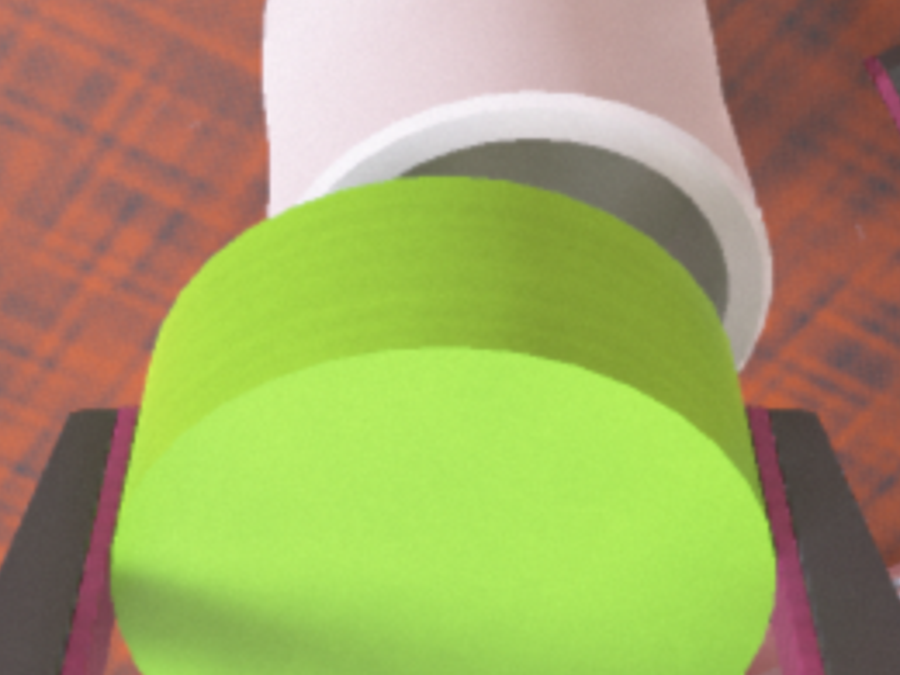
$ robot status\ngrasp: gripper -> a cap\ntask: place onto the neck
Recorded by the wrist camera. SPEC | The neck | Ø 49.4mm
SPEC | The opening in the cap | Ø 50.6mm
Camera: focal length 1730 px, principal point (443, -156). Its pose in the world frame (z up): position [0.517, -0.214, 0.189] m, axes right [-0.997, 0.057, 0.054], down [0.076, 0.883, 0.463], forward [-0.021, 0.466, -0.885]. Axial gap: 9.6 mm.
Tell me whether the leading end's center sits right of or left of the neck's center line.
Left
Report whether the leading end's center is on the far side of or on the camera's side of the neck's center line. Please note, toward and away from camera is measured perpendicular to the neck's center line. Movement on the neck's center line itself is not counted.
Far side
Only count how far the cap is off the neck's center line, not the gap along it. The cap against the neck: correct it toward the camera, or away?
toward the camera
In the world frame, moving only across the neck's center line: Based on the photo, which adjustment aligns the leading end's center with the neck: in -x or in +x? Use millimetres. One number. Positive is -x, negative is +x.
8.1
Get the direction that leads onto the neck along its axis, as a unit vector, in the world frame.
[0.00, 0.00, -1.00]
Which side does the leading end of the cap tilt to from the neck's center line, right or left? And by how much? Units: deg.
Right, 3°
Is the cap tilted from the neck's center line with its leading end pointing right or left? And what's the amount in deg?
Right, 3°
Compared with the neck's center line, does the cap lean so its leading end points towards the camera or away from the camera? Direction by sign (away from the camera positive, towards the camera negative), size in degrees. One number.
0
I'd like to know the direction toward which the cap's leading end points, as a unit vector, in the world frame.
[-0.05, 0.00, -1.00]
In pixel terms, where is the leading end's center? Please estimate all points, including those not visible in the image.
(443, 408)
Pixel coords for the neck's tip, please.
(520, 307)
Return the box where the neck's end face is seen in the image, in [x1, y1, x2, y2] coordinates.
[275, 108, 763, 482]
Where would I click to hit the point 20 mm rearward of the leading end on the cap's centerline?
(443, 591)
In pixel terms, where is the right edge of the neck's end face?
(764, 282)
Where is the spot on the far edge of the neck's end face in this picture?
(535, 481)
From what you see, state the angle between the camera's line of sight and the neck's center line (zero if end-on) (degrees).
43°
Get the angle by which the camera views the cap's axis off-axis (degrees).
46°
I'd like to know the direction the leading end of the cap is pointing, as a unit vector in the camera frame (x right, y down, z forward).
[0.00, -0.46, 0.89]
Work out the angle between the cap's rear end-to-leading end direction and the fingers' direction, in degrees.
0°
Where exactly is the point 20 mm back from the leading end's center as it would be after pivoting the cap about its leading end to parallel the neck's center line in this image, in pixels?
(456, 591)
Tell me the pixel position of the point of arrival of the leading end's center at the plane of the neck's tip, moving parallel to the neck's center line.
(437, 333)
